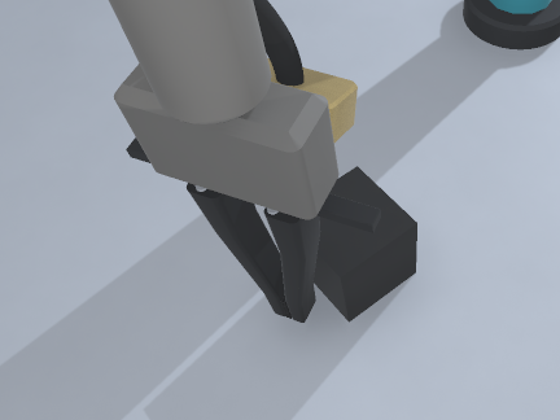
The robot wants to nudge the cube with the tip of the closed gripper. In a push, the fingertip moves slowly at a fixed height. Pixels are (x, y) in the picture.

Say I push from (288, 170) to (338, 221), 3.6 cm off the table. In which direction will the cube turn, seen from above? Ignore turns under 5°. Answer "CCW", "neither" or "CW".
neither
